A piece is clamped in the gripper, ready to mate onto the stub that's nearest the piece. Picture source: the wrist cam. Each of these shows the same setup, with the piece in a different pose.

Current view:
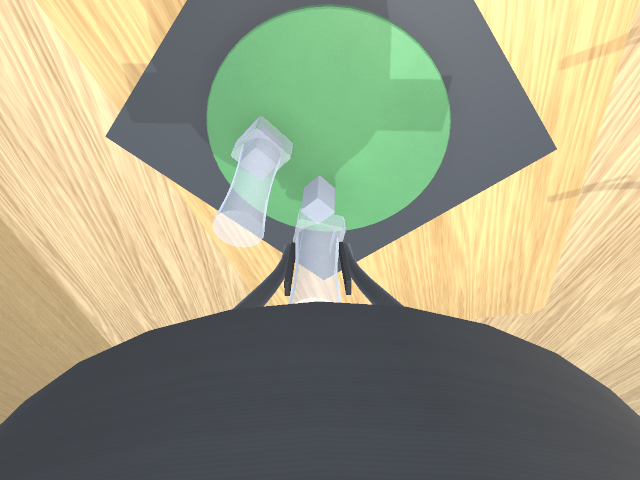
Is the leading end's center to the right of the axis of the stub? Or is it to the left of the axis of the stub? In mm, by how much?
right, 1 mm

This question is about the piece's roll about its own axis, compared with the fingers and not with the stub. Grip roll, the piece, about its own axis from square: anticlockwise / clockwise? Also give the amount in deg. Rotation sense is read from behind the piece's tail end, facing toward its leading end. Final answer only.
clockwise, 12.9°

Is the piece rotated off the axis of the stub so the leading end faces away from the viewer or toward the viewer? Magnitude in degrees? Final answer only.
away, 18.1°

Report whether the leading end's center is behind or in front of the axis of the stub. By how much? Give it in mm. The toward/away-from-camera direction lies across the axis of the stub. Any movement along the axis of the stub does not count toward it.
in front, 4 mm
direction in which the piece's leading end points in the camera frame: [0.01, -0.47, 0.88]
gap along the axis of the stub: 20 mm

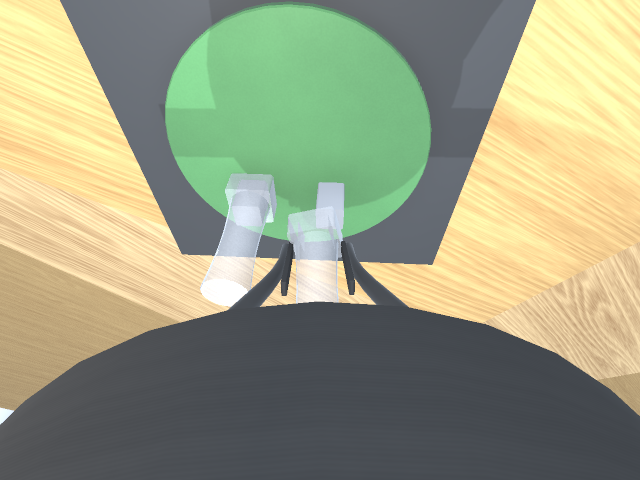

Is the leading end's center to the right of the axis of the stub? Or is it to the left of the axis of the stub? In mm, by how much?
left, 6 mm

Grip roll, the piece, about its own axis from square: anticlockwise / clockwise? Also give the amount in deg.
anticlockwise, 13.7°

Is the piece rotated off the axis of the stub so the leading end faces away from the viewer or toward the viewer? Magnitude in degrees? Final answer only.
away, 0.2°

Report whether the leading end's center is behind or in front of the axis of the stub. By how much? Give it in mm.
behind, 1 mm
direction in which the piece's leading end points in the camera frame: [-0.02, -0.74, 0.67]
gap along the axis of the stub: 5 mm

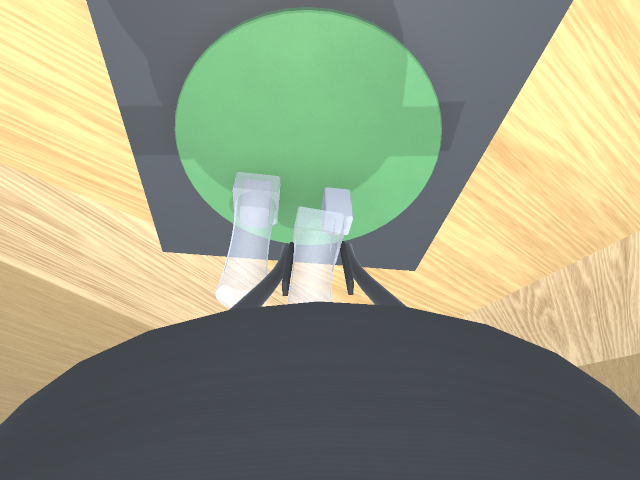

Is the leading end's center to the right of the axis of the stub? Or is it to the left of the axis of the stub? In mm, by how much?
left, 9 mm

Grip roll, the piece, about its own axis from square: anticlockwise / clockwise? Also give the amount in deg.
clockwise, 8.5°

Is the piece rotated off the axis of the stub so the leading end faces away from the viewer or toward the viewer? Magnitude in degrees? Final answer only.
away, 1.0°

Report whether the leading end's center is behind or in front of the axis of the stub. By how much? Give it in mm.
in front, 4 mm
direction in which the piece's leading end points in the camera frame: [0.09, -0.73, 0.68]
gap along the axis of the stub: 4 mm

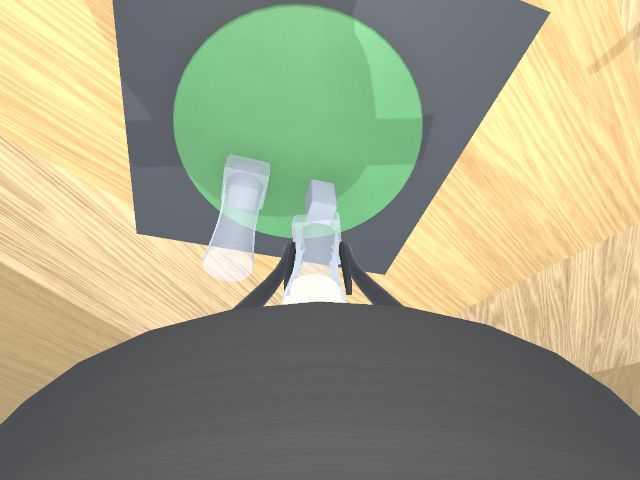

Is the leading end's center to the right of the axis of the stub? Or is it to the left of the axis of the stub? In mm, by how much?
left, 2 mm

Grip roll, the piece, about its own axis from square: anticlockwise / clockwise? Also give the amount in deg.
anticlockwise, 4.5°

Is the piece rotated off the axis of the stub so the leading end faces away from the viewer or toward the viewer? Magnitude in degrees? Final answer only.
away, 23.5°

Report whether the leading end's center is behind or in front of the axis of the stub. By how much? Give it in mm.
behind, 1 mm
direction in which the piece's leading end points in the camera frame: [0.02, -0.35, 0.94]
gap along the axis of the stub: 15 mm

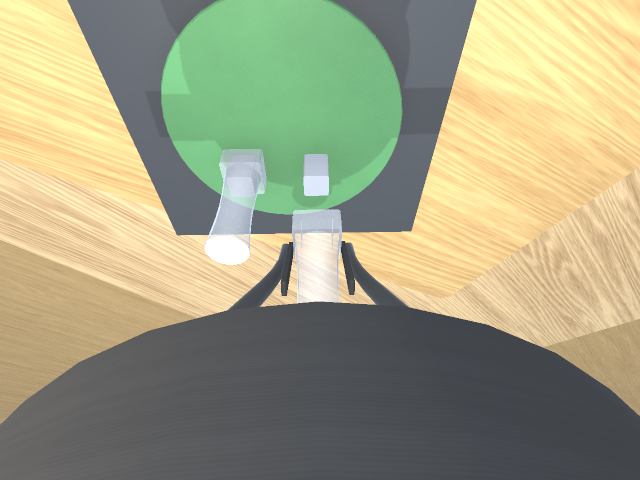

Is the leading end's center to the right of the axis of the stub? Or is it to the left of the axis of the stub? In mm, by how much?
0 mm

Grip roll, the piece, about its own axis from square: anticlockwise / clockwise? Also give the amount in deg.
0.0°

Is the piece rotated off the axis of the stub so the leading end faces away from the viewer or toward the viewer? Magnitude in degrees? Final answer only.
0.0°

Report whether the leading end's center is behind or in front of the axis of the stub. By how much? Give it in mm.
0 mm
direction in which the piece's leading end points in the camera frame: [-0.02, -0.74, 0.67]
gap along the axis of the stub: 30 mm

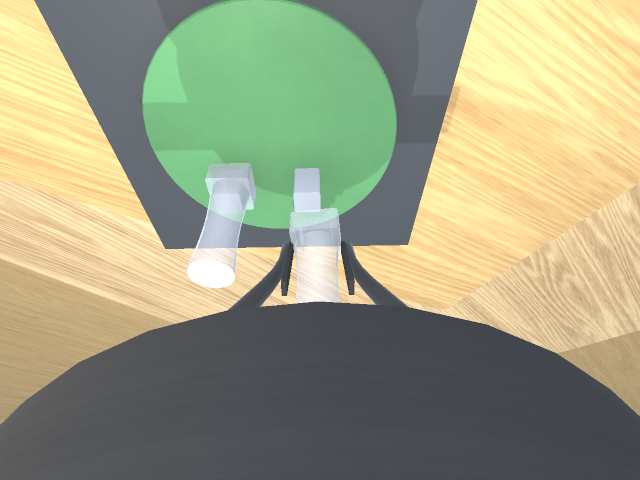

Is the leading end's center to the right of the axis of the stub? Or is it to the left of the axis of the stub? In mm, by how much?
right, 5 mm

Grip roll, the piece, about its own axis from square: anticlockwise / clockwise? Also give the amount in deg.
anticlockwise, 6.6°

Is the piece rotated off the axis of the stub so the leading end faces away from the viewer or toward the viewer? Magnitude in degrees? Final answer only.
0.0°

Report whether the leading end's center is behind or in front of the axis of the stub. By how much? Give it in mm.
0 mm
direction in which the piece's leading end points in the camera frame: [-0.02, -0.74, 0.67]
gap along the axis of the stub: 17 mm
